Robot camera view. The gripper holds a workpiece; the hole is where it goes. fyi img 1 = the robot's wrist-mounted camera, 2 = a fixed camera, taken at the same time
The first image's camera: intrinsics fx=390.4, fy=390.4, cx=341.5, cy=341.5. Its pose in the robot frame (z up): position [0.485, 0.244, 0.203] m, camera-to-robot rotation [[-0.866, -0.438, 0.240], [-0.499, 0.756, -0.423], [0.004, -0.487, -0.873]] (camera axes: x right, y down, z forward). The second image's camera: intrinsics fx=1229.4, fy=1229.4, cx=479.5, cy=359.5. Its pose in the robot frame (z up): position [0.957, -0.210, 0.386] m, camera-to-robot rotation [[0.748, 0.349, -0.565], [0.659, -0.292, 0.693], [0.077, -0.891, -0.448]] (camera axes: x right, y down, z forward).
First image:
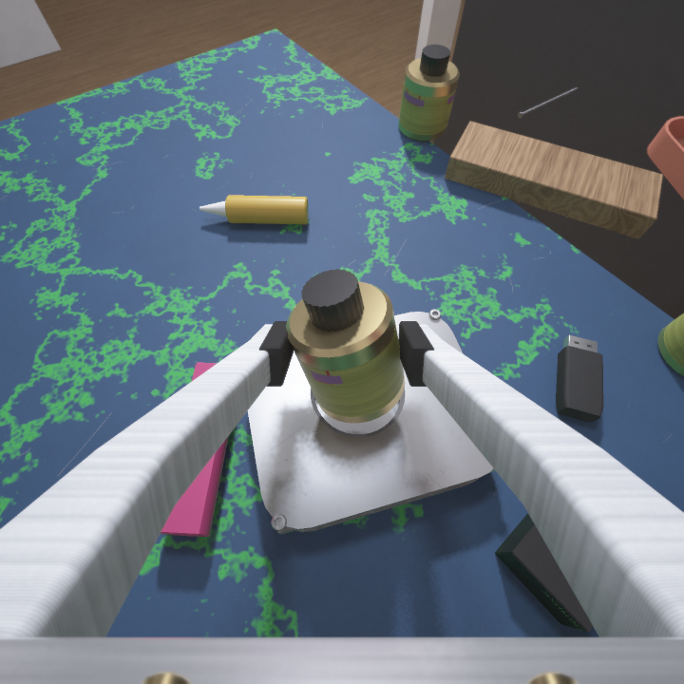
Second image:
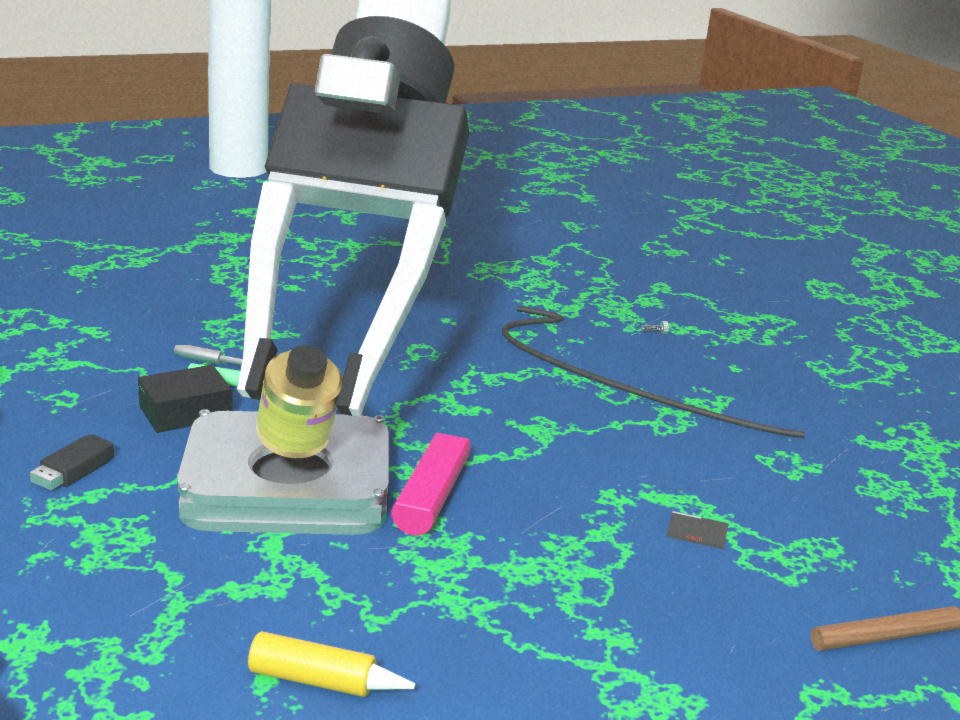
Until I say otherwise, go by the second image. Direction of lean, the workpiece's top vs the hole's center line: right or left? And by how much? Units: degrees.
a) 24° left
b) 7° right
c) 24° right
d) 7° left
b
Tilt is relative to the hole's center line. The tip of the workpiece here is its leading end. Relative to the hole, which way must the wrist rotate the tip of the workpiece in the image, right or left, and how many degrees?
Right, 7 degrees
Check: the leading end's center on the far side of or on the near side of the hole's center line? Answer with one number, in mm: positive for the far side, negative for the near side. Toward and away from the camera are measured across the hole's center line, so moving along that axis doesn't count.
4.4
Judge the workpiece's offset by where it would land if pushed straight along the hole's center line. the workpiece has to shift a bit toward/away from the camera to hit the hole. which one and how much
toward, 4.4 mm
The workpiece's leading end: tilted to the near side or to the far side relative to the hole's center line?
Far side
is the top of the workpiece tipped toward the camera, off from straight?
yes
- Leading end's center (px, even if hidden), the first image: (360, 386)
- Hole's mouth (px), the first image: (357, 390)
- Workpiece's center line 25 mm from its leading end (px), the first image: (348, 349)
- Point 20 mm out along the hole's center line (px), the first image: (359, 373)
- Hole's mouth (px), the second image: (290, 460)
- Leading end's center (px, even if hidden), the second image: (293, 432)
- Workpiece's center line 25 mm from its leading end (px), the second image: (299, 401)
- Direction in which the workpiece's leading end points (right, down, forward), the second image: [-0.24, 0.70, 0.68]
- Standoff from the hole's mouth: 15.9 mm
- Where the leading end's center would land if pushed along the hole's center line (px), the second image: (292, 456)
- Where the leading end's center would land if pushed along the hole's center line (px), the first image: (358, 399)
